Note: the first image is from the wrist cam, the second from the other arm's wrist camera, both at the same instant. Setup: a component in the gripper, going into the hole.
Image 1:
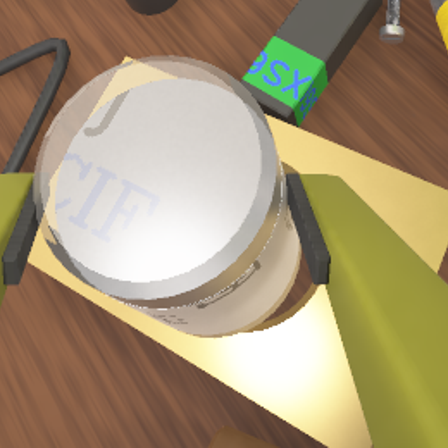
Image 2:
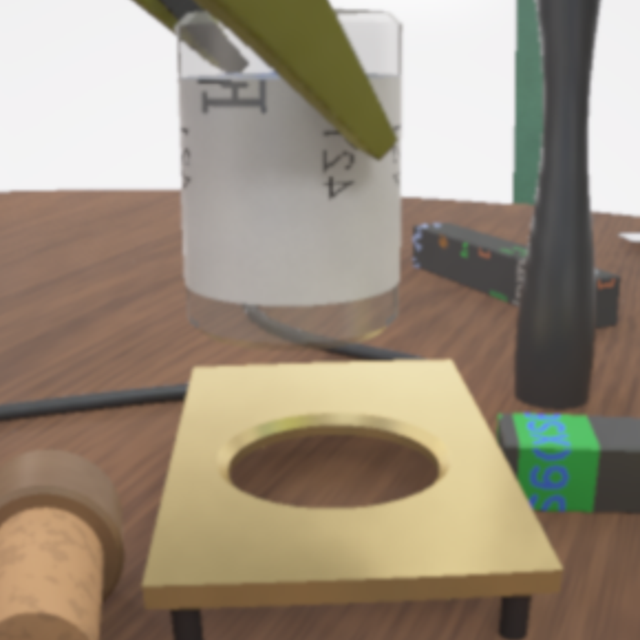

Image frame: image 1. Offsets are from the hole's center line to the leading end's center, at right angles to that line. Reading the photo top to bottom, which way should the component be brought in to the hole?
Toward the top
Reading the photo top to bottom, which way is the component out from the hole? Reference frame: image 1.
Toward the bottom
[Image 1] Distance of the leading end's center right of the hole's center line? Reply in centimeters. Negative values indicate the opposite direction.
-0.12
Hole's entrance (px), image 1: (240, 237)
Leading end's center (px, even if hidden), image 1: (214, 244)
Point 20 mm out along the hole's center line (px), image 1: (225, 217)
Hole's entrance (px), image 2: (333, 455)
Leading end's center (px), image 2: (292, 321)
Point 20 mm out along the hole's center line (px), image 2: (332, 357)
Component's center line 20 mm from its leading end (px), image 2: (291, 212)
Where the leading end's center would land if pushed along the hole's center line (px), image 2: (296, 462)
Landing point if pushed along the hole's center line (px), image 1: (236, 268)
